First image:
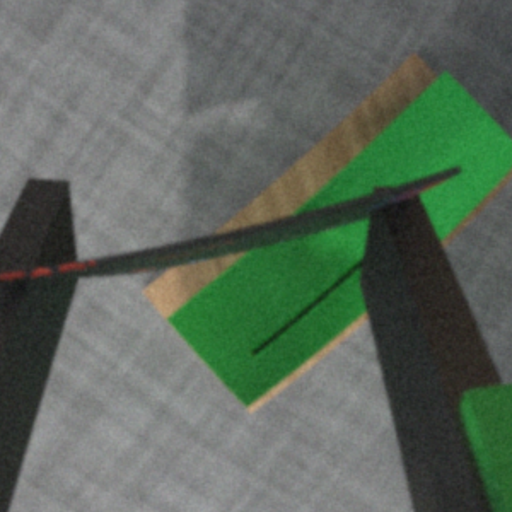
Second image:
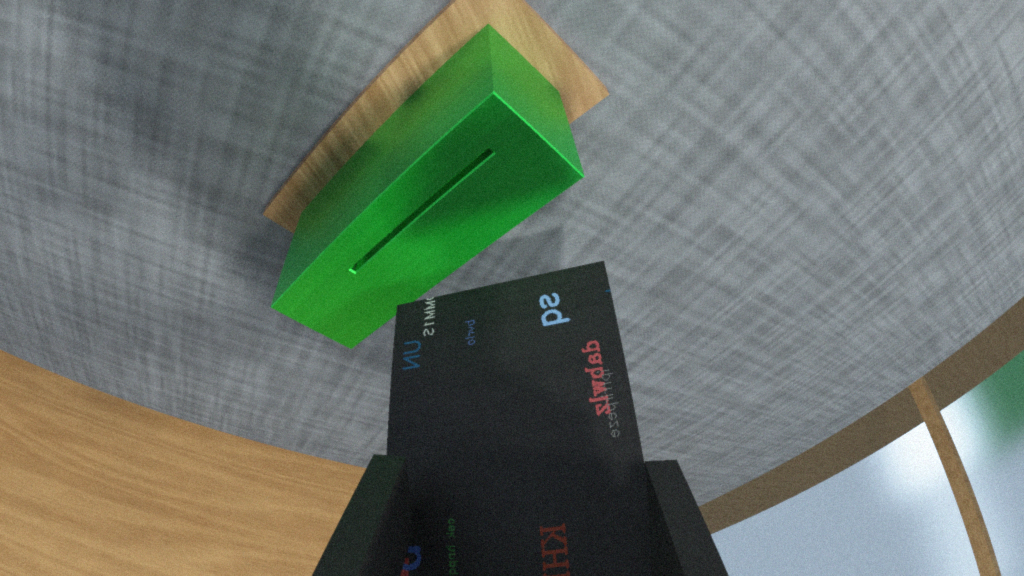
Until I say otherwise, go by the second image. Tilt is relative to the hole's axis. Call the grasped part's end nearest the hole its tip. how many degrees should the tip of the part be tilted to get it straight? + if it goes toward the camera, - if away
-4.2°
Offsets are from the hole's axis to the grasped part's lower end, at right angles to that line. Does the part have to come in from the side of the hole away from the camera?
Yes
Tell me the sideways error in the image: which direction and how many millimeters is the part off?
Right, 21.2 mm
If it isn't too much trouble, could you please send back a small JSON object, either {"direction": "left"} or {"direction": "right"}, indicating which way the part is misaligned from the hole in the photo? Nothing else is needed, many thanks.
{"direction": "right"}
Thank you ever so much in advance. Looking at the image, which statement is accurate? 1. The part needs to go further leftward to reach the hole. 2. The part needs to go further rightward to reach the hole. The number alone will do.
1
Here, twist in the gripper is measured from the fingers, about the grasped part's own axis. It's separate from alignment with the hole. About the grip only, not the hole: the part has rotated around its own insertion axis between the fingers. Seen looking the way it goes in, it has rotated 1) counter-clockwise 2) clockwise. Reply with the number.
1
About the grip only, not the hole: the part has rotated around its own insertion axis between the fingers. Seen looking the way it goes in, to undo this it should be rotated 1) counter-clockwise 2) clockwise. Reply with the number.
2
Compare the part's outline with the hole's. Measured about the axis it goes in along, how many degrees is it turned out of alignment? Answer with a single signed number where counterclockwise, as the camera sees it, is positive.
-27.1 degrees
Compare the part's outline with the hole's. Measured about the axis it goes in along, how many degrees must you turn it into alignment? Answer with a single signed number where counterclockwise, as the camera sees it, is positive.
+27.1 degrees
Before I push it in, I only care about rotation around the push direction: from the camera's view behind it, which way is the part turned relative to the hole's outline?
Clockwise
